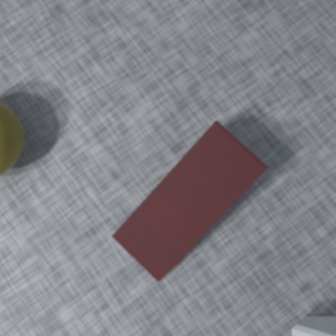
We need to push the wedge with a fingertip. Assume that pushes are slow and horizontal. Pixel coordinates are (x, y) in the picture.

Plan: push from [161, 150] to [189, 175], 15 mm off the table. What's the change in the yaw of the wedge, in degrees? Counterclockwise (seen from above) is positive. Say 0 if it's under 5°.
0
